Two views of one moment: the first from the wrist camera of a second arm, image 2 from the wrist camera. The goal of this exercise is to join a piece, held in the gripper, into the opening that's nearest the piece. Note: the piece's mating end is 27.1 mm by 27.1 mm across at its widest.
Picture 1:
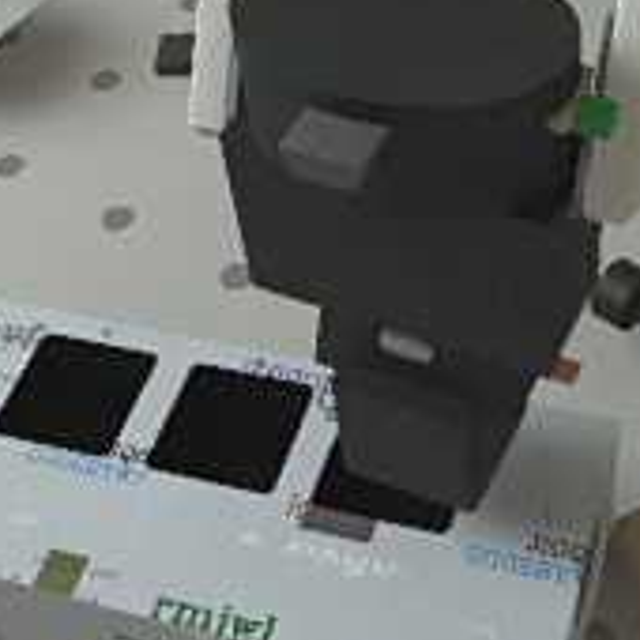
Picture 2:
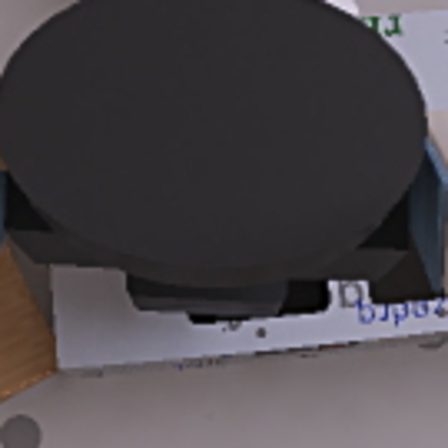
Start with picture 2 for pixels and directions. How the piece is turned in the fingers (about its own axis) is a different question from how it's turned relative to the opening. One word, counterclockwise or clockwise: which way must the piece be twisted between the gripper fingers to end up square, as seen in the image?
counterclockwise
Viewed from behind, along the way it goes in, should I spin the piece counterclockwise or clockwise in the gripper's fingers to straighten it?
counterclockwise
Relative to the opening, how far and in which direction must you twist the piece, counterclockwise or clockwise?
Twist it 8° counterclockwise.
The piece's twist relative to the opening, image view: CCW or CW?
CW
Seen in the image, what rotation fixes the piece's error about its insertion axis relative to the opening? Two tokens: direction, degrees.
anticlockwise 8
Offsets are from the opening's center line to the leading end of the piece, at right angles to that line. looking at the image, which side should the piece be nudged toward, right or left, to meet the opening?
right
